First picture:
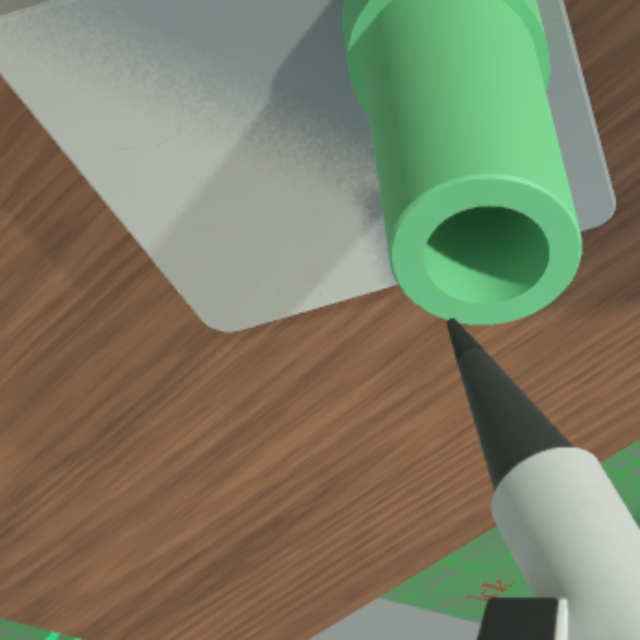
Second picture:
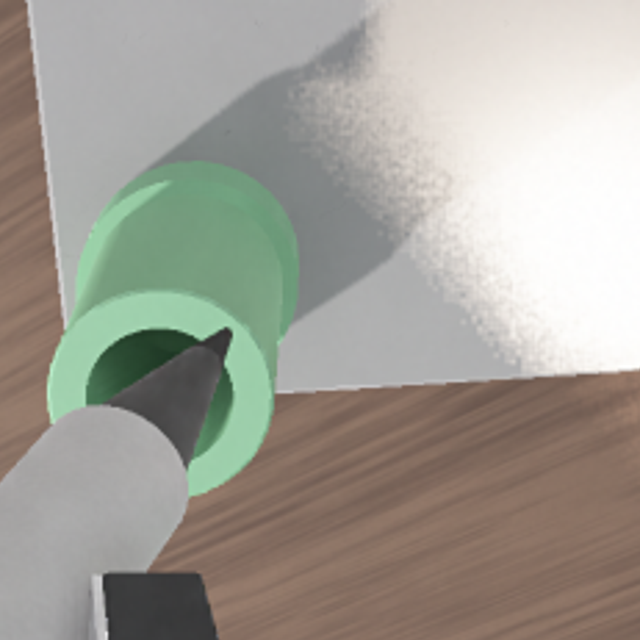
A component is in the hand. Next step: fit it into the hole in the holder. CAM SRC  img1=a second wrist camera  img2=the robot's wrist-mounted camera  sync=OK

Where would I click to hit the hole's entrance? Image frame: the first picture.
[487, 257]
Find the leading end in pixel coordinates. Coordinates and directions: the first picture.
[451, 322]
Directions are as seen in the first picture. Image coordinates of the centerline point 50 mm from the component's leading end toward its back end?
[593, 574]
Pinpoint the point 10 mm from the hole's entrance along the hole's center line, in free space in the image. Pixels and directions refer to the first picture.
[498, 311]
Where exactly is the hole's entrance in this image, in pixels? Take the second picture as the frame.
[158, 399]
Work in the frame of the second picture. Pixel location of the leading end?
[226, 333]
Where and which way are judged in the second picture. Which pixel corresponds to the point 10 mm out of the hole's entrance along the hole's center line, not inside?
[150, 433]
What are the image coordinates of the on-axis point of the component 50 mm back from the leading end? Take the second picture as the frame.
[51, 555]
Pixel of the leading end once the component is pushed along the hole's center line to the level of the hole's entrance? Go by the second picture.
[227, 328]
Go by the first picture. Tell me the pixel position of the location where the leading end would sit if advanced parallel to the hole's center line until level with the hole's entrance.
[449, 313]
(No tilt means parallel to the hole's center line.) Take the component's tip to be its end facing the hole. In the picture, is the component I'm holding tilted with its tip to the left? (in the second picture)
No
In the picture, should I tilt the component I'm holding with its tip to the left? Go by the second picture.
Yes
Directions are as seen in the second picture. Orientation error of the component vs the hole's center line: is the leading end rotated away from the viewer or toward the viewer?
Toward
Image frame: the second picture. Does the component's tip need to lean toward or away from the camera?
It needs to lean away from the camera.
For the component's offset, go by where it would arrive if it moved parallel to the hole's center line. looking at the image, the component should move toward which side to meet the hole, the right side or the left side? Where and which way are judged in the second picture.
the left side
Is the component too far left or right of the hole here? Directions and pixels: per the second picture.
right
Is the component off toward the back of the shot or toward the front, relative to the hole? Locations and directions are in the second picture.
Toward the front
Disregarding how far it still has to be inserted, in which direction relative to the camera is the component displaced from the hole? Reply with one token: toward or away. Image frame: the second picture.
toward
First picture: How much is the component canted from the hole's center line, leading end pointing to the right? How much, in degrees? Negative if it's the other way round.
-14
